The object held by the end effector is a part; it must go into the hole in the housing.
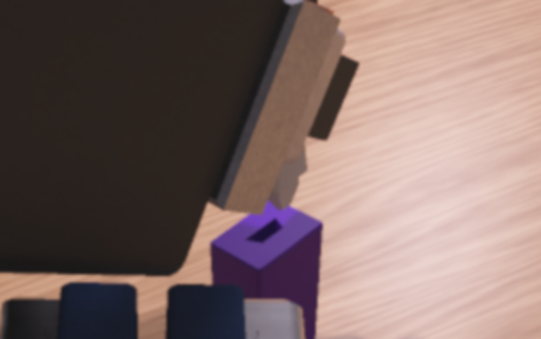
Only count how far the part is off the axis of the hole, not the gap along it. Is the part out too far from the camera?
No
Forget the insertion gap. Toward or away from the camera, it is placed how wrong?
Too much toward the camera
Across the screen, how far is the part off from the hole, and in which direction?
4 mm to the right
